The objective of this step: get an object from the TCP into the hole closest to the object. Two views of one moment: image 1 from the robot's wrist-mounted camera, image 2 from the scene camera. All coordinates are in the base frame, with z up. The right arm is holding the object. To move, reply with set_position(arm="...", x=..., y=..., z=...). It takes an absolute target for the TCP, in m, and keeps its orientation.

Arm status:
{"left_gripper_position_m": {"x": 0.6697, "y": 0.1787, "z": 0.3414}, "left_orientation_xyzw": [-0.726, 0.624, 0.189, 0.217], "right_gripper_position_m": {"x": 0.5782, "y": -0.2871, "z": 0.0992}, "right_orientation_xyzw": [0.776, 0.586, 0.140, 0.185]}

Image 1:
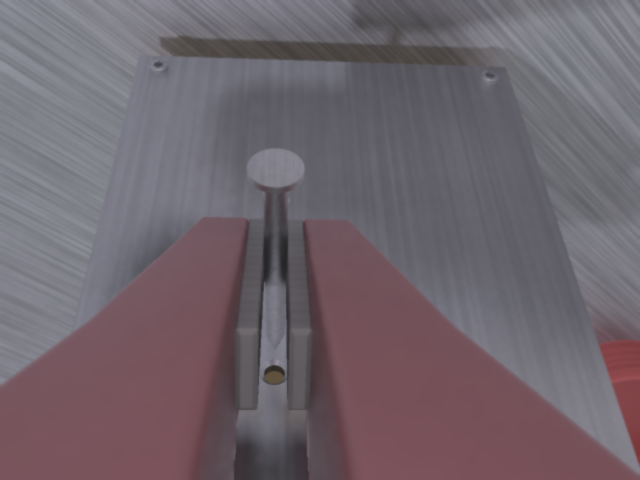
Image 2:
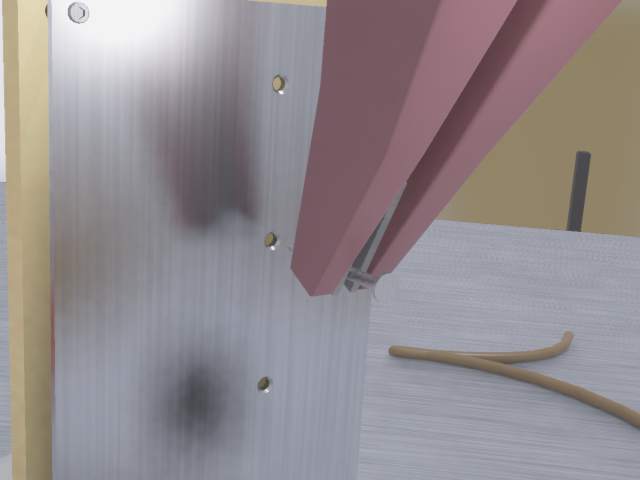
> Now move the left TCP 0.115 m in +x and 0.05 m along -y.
set_position(arm="left", x=0.7847, y=0.1287, z=0.3414)

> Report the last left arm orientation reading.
[-0.726, 0.624, 0.189, 0.217]
